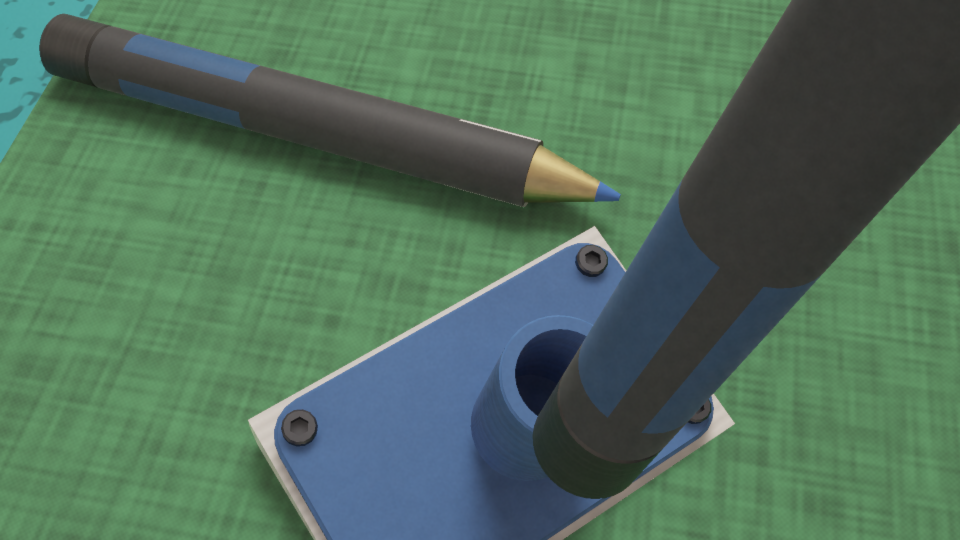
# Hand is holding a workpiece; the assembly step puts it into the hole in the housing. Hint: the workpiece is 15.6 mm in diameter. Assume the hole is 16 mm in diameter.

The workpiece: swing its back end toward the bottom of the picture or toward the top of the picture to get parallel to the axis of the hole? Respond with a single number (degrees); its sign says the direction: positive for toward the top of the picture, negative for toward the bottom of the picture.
-11
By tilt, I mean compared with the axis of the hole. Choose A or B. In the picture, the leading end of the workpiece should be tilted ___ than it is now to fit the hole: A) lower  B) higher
B
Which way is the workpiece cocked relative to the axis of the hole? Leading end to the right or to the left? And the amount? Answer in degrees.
left, 4°
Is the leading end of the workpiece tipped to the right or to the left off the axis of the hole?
left
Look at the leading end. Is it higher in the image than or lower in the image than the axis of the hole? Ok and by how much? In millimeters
lower, 15.4 mm
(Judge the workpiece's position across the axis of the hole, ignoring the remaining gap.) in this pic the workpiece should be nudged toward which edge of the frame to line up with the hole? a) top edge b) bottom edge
a
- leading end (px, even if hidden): (585, 447)
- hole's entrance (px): (564, 376)
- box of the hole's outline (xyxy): [515, 329, 612, 425]
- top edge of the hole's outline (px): (562, 329)
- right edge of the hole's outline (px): (612, 378)
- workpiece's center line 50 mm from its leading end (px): (735, 246)
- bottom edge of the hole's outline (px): (565, 425)
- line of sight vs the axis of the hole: 21°
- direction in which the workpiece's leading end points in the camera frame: [-0.21, 0.53, 0.82]
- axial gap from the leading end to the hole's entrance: 18.4 mm
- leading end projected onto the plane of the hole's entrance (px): (557, 472)
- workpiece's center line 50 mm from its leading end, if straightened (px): (714, 331)
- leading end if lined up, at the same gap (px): (592, 341)
